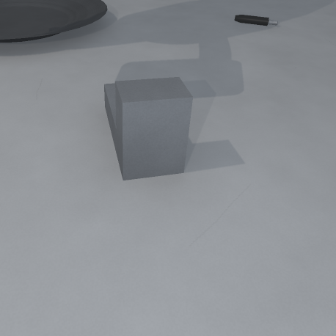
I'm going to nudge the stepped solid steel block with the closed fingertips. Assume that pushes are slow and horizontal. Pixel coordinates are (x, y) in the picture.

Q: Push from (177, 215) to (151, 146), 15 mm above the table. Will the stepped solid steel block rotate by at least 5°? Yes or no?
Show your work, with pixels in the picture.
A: In the picture, it goes mostly up.
The center of mass is at (142, 121).
The push's line passes through the center of mass.
Pushing up, through the center of mass, slides it with almost no turn.
Answer: No
